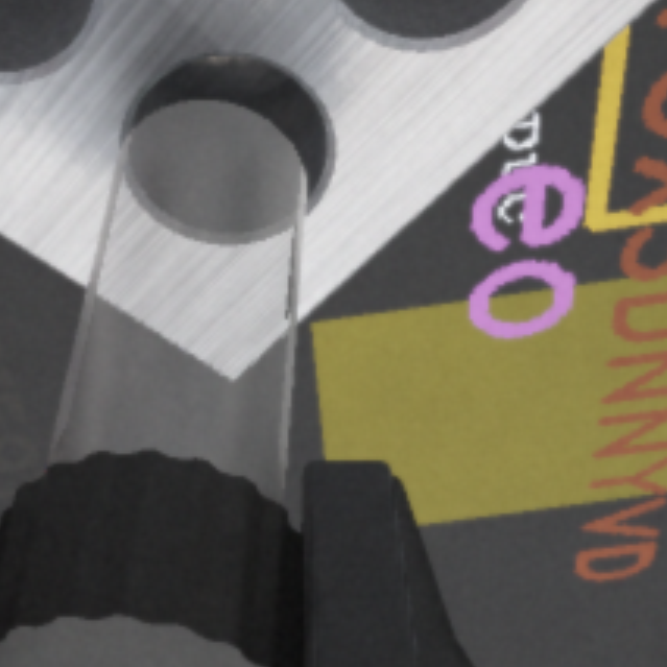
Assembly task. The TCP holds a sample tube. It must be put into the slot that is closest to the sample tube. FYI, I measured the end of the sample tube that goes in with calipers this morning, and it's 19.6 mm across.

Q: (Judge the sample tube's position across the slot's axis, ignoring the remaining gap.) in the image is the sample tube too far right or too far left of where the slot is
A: too far left
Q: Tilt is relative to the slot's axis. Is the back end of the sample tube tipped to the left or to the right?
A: left
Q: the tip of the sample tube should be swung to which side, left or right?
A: left
